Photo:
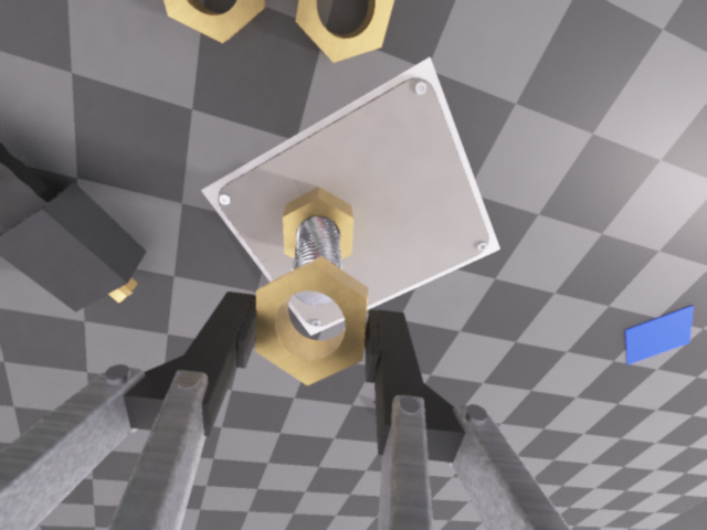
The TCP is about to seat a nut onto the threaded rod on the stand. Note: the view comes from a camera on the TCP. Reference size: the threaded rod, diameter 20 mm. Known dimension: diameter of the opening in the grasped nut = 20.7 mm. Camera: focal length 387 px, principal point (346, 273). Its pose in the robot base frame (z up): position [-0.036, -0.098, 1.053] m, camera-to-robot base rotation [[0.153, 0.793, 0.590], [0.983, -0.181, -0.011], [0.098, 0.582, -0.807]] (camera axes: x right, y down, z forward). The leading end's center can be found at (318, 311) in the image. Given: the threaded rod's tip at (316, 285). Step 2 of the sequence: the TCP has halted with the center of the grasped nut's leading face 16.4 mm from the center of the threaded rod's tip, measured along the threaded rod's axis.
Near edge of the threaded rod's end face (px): (317, 263)
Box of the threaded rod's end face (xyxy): [292, 264, 341, 305]
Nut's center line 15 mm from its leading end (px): (310, 323)
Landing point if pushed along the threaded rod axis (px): (319, 284)
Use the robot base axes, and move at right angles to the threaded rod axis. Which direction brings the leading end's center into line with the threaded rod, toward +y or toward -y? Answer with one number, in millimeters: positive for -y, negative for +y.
1.0
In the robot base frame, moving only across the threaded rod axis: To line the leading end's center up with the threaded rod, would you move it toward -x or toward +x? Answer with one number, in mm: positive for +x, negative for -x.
-0.1
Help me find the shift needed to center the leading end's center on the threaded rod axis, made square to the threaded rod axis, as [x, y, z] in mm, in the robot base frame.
[-0.1, -1.0, 0.0]
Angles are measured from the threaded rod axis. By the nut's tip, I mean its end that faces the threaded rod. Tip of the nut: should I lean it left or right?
Left.
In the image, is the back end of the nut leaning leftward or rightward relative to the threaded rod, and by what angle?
Leftward, 9°
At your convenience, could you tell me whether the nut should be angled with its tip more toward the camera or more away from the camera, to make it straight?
Toward
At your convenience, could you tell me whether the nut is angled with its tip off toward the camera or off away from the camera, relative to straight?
Away
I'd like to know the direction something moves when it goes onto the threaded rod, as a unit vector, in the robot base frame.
[0.10, 0.03, -0.99]
